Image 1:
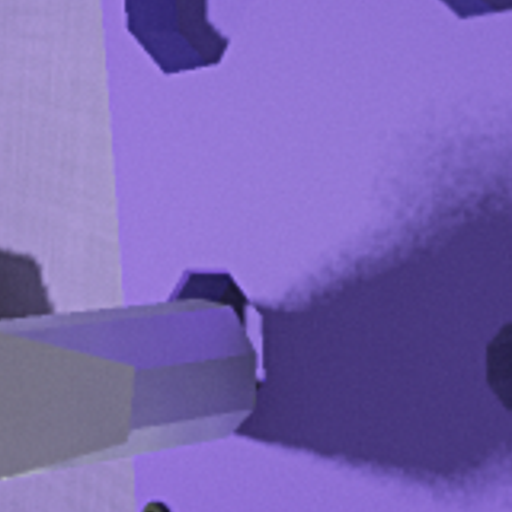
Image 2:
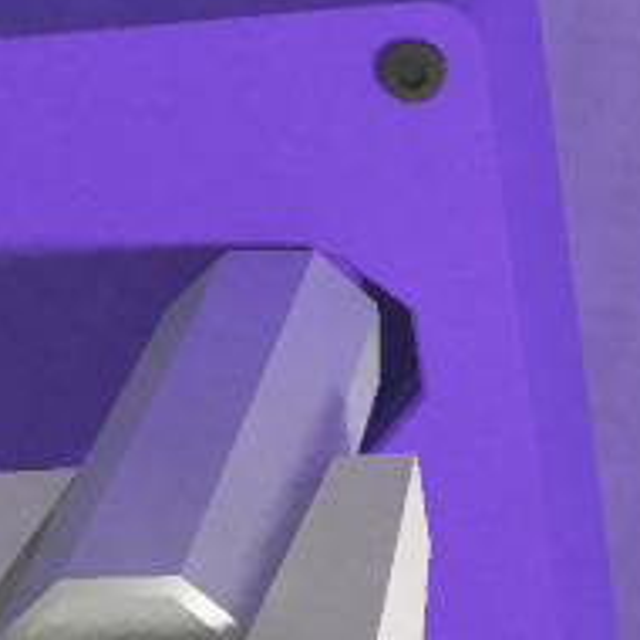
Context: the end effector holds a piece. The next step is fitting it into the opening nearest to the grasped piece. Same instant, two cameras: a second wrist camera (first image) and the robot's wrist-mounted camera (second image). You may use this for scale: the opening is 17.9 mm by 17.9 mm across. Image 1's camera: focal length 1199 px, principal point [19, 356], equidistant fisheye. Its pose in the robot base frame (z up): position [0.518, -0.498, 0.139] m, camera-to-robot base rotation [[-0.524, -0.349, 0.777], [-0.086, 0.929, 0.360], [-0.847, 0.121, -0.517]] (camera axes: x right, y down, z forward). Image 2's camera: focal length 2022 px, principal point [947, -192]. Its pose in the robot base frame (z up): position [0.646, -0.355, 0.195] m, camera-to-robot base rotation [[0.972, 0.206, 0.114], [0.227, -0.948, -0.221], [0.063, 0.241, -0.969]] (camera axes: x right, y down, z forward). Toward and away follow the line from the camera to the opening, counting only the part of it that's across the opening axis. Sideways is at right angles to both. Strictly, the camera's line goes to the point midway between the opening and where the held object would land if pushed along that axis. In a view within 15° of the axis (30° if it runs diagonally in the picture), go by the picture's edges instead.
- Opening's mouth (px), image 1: [210, 343]
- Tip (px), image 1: [217, 366]
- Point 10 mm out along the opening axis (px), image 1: [148, 353]
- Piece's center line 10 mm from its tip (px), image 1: [152, 376]
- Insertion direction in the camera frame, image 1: [0.85, -0.12, 0.52]
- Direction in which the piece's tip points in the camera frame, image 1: [0.87, -0.11, 0.47]
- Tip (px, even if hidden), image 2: [276, 339]
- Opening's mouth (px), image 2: [305, 364]
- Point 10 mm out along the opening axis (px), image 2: [274, 429]
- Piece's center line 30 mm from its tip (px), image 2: [185, 558]
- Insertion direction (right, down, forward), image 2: [-0.06, -0.24, 0.97]
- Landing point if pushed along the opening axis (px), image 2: [278, 336]
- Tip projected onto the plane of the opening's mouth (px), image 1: [220, 366]
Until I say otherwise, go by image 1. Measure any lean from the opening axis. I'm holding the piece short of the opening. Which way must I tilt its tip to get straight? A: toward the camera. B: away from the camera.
B
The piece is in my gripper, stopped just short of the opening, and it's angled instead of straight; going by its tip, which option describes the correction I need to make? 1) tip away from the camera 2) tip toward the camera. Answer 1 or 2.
1
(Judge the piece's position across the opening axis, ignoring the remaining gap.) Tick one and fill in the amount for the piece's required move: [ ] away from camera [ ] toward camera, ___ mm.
Away from camera, 1 mm
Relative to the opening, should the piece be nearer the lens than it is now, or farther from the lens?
Farther
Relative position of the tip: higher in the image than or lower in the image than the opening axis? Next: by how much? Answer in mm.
Lower, 3 mm
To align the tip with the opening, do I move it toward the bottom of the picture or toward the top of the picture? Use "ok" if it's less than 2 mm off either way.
Up
